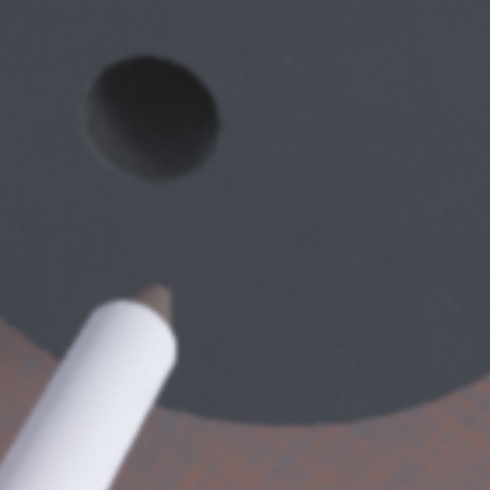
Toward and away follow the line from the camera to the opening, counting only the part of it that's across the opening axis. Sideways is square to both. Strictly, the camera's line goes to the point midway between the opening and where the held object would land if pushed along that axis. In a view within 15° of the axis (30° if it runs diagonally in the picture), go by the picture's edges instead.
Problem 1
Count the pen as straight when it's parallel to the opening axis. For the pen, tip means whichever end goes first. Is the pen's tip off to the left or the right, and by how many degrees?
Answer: The right, 6°

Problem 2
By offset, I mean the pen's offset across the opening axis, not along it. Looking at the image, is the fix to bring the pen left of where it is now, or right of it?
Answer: The fix is to bring it left.

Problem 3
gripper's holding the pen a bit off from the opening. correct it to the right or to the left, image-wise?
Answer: to the left

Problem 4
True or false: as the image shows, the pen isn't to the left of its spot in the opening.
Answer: True

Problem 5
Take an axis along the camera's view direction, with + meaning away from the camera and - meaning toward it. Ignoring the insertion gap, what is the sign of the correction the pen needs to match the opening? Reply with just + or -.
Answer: -

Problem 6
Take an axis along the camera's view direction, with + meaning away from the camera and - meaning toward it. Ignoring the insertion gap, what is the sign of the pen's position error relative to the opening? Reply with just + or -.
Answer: +
